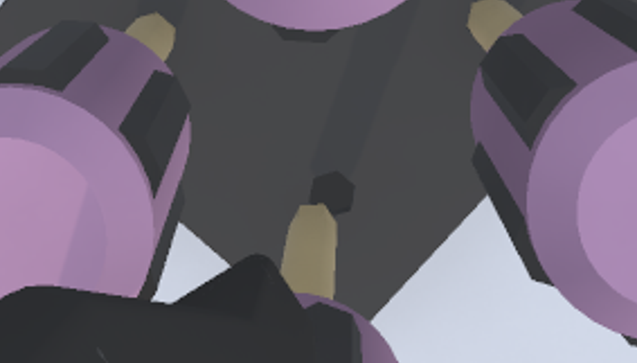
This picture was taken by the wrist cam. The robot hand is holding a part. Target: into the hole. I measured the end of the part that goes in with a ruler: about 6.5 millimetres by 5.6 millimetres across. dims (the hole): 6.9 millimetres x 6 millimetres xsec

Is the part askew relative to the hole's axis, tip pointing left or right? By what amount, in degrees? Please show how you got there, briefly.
Tip at (313, 224)
30 mm back along its center line: (307, 272)
If it were straight, that would be at (315, 280)
The difference has a component of 7.4 px left
At about 8.36 px/mm, that's 7.4 / 8.36 = 0.9 mm
Its rear end leans asin(0.9 / 30) = 2° that way, so its tip points right
Answer: 2° right

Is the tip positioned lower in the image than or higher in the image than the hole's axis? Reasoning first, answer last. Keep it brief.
Tip at (313, 224), hole at (332, 194)
Gap along the axis ≈ 4.4 mm
Pushed straight in, it lands at (313, 217)
Its miss has a component of 23.1 px down in the image
Scale that way ≈ 7.04 px/mm
Offset = 23.1 / 7.04 = 3.3 mm
Answer: Lower

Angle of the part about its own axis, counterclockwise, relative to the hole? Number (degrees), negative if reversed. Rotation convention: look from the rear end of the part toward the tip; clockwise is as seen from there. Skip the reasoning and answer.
-16

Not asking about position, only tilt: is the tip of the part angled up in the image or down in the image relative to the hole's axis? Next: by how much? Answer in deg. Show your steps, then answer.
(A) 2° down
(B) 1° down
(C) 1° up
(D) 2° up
Tip at (313, 224)
30 mm back along its center line: (307, 272)
If it were straight, that would be at (315, 280)
The difference has a component of 8.4 px up in the image
At about 8.14 px/mm, that's 8.4 / 8.14 = 1.0 mm
Its rear end leans asin(1.0 / 30) = 2° that way, so its tip points down in the image
Answer: A

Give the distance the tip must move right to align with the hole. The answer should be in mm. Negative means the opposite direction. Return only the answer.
2.6

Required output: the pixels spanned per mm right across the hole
7.2

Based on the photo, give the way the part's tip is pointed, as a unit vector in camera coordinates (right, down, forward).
[0.07, -0.12, 0.99]

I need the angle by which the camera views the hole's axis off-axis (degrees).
12
